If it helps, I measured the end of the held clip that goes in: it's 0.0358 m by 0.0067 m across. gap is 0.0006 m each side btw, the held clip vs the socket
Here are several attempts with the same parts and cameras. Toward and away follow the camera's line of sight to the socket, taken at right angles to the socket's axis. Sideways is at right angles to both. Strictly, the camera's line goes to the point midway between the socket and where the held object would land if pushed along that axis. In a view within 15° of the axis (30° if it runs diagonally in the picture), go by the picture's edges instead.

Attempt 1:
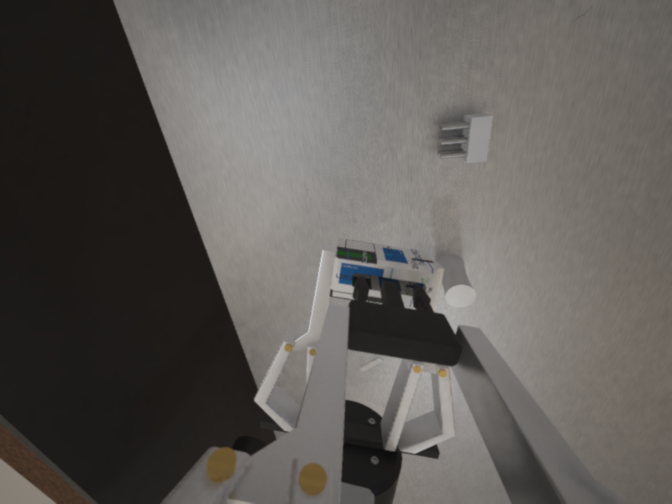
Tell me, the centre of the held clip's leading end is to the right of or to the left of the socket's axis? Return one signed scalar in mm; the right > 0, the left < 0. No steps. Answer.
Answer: 0.0
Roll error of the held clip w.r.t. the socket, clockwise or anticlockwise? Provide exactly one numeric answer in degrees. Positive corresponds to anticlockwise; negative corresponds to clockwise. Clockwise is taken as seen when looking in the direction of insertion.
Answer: 0
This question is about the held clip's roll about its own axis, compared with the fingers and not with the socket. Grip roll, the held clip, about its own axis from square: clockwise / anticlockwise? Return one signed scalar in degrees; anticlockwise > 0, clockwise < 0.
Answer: 0
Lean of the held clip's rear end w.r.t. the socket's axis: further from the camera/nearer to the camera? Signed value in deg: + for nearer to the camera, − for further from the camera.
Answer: 0
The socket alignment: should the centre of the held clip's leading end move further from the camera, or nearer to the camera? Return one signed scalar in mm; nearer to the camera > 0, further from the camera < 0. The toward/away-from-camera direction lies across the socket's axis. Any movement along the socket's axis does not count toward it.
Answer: 0.0
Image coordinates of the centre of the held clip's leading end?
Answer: [388, 286]
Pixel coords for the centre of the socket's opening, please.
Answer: [388, 285]
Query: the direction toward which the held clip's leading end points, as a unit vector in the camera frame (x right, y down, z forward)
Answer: [0.08, -0.31, 0.95]
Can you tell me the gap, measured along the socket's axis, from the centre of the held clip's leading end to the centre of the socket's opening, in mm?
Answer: 1.6 mm

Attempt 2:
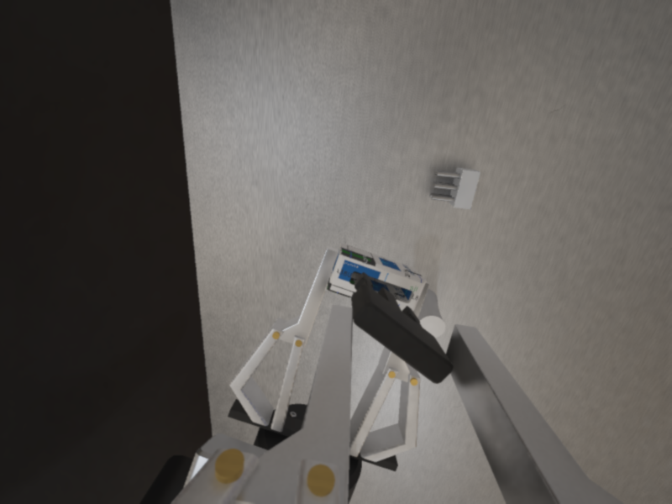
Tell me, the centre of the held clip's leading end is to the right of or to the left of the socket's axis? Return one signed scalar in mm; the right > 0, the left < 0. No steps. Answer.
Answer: -0.5
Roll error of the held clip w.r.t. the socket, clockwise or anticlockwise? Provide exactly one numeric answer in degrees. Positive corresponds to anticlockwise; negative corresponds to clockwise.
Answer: -19
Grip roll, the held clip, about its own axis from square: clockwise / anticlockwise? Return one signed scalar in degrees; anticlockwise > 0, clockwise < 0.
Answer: -30
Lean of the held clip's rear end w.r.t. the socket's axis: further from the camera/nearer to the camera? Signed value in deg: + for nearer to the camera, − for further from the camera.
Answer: 0
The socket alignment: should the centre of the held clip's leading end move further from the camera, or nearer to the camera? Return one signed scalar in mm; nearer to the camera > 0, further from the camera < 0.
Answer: -2.1
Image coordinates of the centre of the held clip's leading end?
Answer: [383, 295]
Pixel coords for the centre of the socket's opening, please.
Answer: [381, 287]
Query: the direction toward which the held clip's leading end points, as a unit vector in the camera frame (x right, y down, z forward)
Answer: [0.03, -0.19, 0.98]
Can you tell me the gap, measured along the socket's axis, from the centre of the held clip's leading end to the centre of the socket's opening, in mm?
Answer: 18.1 mm

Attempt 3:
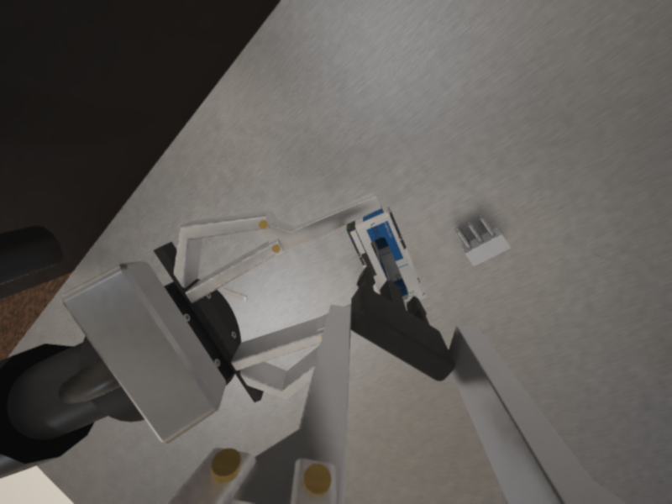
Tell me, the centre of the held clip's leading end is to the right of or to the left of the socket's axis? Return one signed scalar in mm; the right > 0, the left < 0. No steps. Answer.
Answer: -3.1
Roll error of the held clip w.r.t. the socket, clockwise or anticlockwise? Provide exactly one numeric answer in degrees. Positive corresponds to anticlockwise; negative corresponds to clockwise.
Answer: 33
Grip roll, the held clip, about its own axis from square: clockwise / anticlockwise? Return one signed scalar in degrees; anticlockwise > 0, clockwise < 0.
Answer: -24
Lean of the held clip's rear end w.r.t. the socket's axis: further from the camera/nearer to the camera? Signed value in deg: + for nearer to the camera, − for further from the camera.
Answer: 1
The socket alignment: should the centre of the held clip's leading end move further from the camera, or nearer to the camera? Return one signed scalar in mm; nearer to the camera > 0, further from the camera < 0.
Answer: 5.6
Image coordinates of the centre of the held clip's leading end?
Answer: [389, 287]
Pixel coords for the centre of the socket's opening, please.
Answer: [390, 270]
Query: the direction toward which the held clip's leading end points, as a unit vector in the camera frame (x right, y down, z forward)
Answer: [0.09, -0.29, 0.95]
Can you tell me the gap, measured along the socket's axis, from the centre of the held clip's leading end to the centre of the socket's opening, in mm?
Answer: 8.2 mm

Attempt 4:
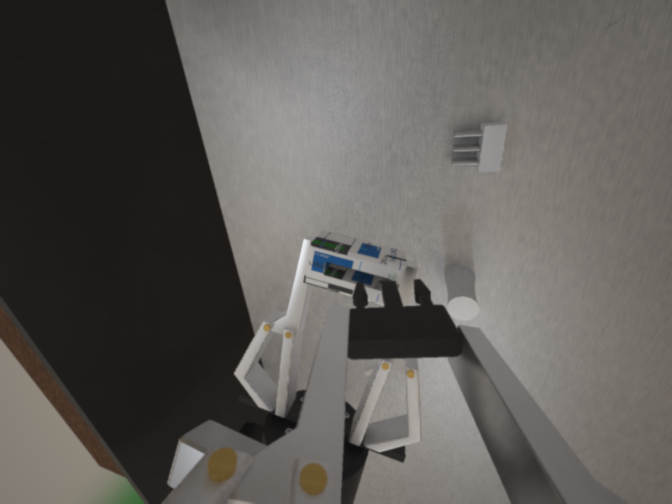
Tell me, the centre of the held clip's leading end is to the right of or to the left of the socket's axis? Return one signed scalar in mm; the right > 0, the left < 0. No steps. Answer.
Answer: 16.8
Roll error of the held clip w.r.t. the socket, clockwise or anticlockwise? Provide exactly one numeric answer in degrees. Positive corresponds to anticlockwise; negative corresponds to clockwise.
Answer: 16
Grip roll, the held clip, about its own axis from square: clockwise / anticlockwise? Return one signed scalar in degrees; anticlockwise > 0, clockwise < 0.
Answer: 13
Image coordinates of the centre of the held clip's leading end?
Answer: [388, 286]
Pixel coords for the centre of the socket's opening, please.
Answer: [356, 277]
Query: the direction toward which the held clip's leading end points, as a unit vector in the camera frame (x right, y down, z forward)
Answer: [0.08, -0.31, 0.95]
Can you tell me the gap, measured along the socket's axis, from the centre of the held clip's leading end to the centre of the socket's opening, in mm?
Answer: 4.3 mm

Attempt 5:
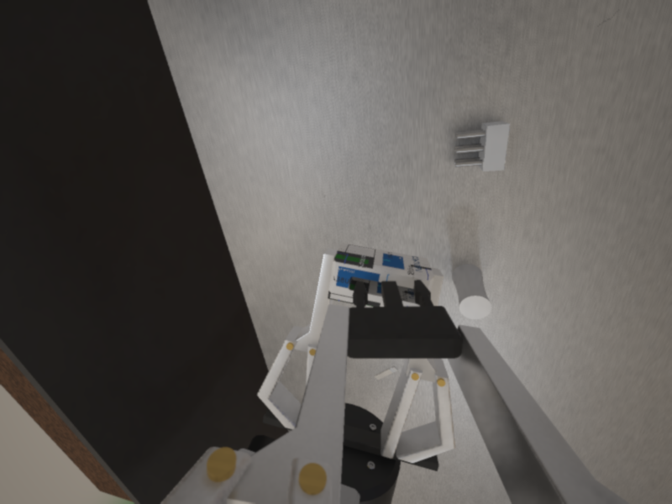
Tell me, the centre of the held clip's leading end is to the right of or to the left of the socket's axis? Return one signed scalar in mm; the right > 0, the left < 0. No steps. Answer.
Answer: 2.3
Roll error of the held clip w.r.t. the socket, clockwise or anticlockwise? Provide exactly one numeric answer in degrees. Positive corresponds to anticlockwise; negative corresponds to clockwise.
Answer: 11
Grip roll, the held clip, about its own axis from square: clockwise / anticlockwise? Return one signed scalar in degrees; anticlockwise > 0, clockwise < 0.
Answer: 11
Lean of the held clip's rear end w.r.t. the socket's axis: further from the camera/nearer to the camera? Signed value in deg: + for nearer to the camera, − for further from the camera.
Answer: -2
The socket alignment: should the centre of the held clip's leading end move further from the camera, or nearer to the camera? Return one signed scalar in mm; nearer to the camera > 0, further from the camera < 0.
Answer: -3.5
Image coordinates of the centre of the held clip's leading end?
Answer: [388, 286]
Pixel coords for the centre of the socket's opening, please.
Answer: [383, 290]
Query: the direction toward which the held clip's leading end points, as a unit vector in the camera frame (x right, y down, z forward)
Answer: [0.08, -0.31, 0.95]
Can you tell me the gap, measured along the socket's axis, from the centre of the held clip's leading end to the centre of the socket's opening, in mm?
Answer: 3.5 mm

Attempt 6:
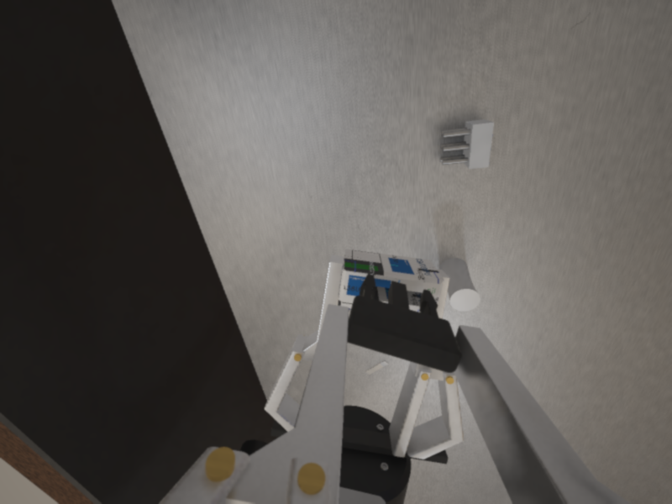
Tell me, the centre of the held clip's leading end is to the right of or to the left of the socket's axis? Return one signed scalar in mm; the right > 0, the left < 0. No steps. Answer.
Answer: 2.0
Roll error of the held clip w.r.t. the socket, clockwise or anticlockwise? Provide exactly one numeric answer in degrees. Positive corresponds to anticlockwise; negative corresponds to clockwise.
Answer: -6
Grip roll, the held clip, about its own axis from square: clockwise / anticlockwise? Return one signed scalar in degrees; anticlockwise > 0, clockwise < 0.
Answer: -5
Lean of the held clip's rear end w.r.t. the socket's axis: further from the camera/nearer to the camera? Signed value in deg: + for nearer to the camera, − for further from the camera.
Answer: 2
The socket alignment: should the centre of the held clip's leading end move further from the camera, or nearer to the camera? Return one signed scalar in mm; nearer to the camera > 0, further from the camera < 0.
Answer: -5.9
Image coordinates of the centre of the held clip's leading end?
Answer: [396, 288]
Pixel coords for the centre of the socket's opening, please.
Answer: [395, 296]
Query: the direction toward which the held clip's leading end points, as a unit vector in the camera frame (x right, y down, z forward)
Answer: [0.18, -0.29, 0.94]
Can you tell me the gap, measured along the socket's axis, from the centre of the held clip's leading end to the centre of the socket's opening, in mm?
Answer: 3.3 mm

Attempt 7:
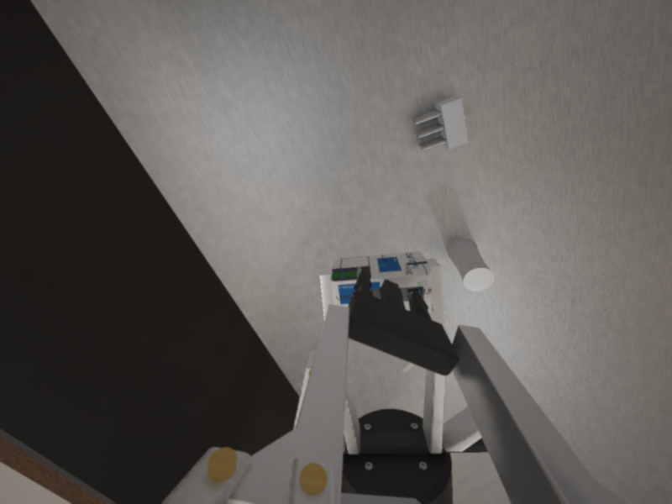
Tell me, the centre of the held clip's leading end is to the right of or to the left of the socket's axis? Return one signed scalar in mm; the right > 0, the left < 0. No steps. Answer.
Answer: 1.3
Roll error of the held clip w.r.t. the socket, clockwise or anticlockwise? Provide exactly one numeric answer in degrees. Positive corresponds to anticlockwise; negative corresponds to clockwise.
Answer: -29
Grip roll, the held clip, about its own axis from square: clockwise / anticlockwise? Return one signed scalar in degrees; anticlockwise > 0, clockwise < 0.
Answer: -15
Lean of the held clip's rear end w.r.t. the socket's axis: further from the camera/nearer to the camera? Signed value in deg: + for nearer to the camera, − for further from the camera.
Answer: 0
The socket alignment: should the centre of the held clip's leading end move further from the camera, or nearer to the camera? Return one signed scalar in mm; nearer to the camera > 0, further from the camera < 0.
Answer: -6.4
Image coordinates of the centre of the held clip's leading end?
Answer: [388, 286]
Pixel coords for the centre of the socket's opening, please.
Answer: [387, 295]
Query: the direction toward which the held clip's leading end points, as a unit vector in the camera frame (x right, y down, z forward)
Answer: [0.08, -0.31, 0.95]
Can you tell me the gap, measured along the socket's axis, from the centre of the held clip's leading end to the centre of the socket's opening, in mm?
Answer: 2.9 mm

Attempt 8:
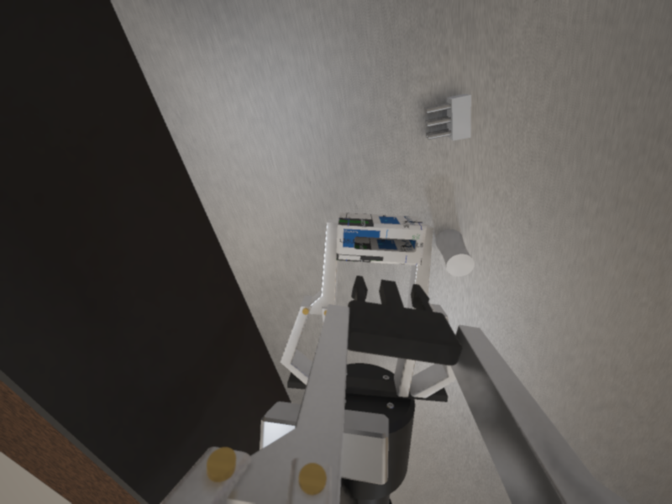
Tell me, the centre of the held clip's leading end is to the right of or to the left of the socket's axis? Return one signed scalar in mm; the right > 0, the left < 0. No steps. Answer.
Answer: -4.8
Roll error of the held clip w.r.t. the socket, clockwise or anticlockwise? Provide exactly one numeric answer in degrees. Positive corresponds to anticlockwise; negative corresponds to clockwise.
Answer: -6
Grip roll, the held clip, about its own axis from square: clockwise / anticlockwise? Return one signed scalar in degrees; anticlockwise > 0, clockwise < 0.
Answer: 0
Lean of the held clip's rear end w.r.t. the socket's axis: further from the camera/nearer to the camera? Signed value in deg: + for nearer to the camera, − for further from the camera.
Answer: -1
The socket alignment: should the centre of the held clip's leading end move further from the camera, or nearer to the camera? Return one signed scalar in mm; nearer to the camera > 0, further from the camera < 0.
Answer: 11.0
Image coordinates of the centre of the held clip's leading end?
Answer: [386, 285]
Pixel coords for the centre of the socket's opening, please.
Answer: [385, 244]
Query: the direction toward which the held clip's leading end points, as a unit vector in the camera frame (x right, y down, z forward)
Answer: [0.06, -0.32, 0.95]
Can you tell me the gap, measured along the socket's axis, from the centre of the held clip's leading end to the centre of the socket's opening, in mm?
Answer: 32.1 mm
